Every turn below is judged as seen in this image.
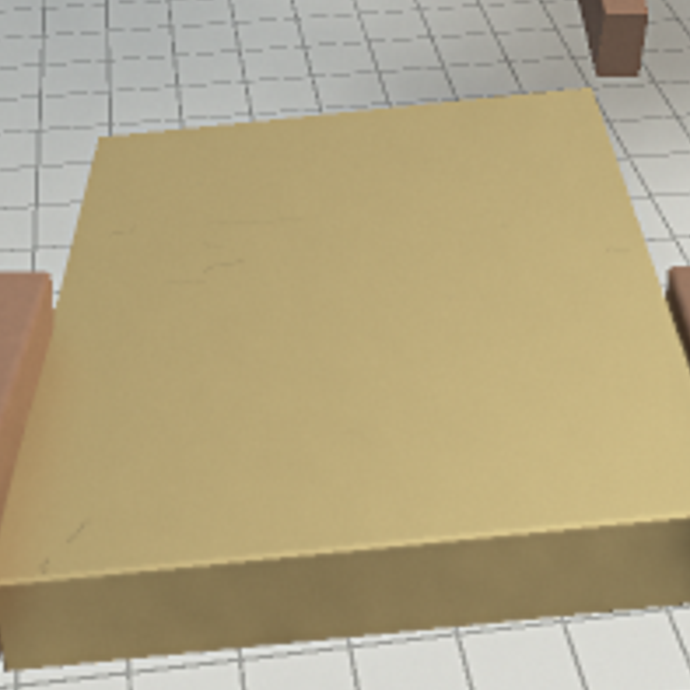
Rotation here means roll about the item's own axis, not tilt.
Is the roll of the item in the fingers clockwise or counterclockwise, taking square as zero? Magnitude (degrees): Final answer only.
5° counterclockwise
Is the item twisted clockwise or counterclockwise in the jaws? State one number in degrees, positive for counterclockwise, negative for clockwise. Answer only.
5
